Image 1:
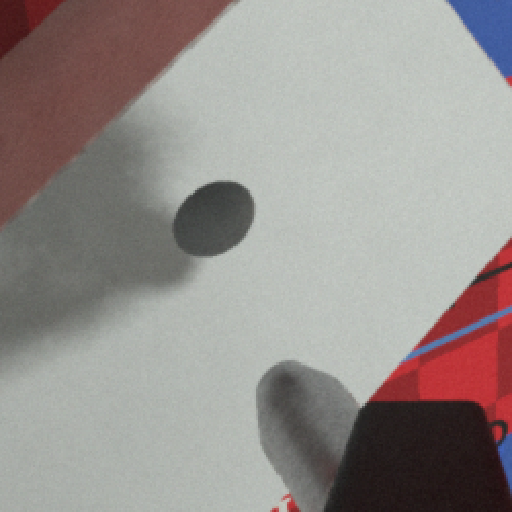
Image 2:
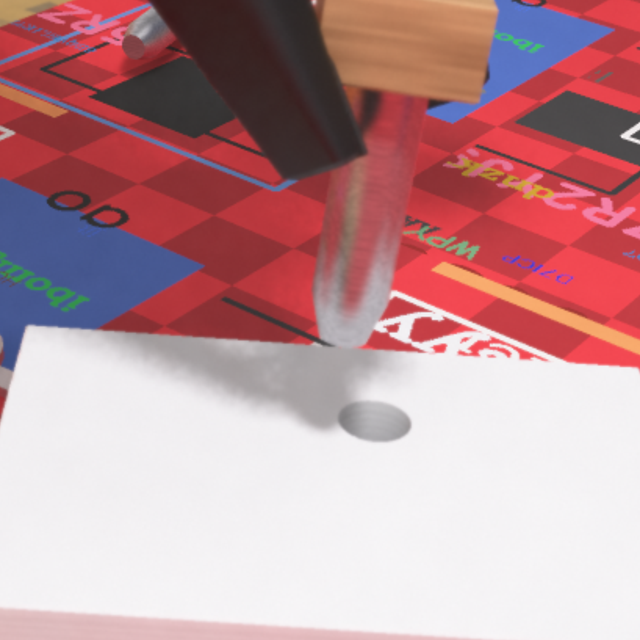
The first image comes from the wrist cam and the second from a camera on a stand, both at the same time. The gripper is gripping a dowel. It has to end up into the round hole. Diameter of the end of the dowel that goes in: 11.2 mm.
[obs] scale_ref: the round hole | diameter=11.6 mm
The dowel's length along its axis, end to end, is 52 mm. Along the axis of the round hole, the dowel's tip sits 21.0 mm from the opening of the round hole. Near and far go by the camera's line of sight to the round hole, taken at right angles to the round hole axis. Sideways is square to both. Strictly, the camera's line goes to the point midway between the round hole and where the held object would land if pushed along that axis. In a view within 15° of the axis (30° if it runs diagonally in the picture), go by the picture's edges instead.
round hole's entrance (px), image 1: (215, 219)
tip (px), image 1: (282, 387)
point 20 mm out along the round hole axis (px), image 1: (272, 300)
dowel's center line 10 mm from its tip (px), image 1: (316, 434)
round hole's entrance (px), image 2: (374, 421)
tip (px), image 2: (342, 336)
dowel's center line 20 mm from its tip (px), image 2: (366, 207)
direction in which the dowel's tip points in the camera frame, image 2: [-0.14, 0.86, 0.49]
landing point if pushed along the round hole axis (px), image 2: (329, 455)
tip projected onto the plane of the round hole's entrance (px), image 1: (223, 292)
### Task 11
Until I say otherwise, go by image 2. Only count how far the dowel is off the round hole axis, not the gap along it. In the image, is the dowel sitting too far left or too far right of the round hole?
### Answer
Left
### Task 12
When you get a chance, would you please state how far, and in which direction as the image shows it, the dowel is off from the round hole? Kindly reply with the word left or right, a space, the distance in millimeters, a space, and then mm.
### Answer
left 6.3 mm
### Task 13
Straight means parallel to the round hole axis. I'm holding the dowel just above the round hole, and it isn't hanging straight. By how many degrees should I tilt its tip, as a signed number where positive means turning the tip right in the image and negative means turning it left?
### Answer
4°
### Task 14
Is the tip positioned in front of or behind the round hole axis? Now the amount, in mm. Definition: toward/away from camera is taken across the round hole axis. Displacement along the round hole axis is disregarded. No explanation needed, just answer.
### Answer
10.6 mm in front
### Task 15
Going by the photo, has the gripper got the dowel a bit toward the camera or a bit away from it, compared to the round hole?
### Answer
A bit toward the camera, 10.6 mm.
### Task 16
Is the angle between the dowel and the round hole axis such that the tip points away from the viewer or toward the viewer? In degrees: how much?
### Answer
6° toward
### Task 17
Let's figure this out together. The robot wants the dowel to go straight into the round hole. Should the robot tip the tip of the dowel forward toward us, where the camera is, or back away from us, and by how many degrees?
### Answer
Back away from us, 6 degrees.
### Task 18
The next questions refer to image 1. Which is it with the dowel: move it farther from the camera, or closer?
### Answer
Move it closer to the camera, 11.4 mm.
